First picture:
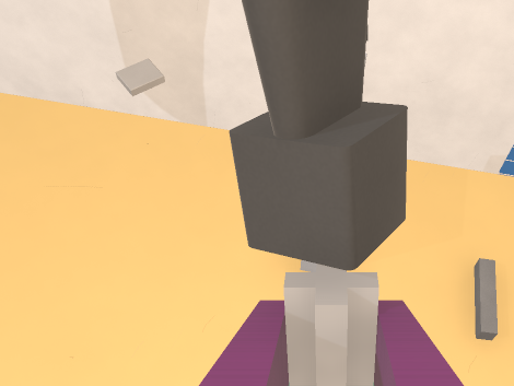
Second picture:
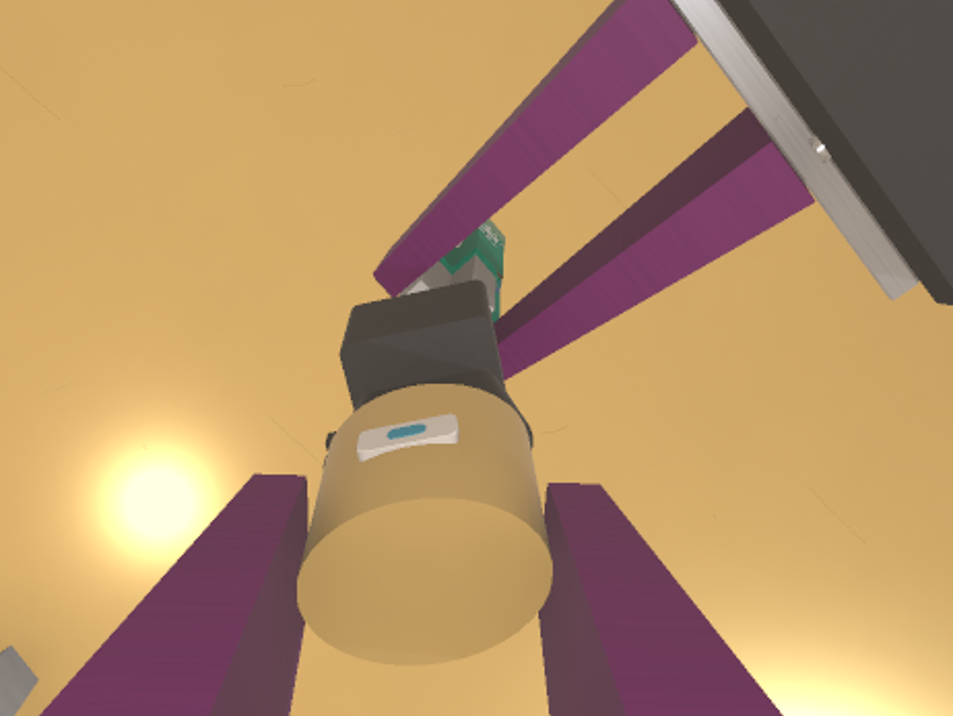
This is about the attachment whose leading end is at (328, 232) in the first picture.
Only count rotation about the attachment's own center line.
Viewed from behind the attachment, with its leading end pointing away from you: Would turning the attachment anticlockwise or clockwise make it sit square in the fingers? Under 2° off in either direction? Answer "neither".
Clockwise
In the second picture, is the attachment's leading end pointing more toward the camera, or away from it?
Away
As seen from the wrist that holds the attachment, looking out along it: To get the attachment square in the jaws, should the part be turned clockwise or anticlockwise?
Clockwise
